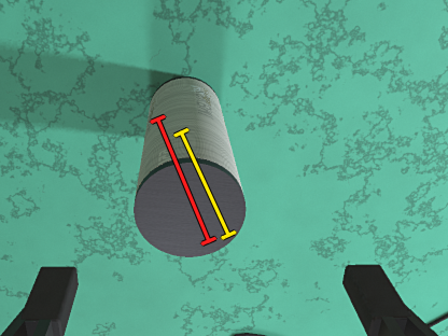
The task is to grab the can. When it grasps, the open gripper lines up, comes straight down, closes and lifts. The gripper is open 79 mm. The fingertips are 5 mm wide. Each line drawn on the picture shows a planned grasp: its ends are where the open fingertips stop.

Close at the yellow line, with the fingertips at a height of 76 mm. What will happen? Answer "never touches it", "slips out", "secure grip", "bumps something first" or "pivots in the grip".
bumps something first
